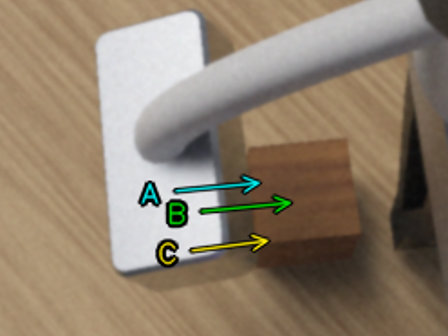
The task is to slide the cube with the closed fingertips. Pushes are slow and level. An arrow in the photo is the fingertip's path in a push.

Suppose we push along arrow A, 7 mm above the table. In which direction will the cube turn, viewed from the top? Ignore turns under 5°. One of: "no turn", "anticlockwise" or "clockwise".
clockwise
